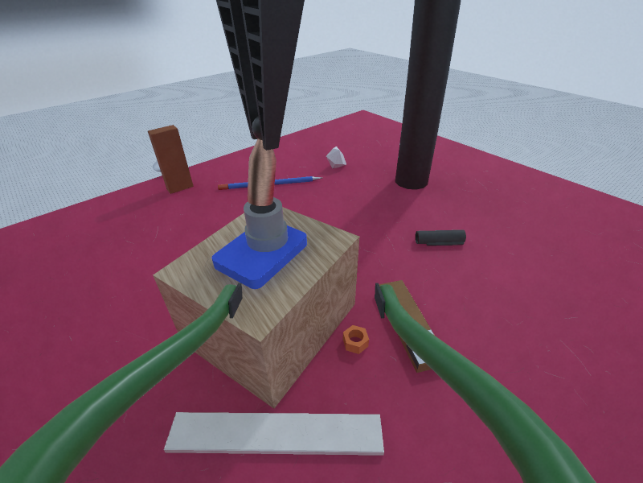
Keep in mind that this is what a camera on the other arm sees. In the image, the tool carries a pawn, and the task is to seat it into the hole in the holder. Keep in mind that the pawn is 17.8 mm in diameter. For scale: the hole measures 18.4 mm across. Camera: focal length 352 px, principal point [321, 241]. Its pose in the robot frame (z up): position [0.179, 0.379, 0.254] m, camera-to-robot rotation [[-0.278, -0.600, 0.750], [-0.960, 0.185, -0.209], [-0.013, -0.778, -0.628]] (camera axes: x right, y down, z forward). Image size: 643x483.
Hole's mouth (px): [262, 206]
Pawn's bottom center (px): [260, 201]
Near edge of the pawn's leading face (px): [261, 206]
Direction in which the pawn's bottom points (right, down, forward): [-0.14, 0.87, 0.47]
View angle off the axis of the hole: 57°
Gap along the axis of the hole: 3.6 mm
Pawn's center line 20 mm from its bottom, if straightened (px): [256, 175]
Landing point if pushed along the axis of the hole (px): [260, 205]

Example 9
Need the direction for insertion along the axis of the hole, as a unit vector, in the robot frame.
[0.00, 0.00, -1.00]

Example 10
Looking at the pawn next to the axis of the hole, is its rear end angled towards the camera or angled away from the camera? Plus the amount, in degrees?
Away, 8°

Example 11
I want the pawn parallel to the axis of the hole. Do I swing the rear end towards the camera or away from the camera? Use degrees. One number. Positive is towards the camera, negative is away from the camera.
8

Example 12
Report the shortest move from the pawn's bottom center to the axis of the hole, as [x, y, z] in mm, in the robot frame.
[-1.1, -1.4, 0.0]

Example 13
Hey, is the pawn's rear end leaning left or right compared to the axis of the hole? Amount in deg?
Right, 11°

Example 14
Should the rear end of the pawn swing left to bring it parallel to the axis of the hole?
Yes

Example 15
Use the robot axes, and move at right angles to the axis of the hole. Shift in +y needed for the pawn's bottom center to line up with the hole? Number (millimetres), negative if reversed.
-1.4
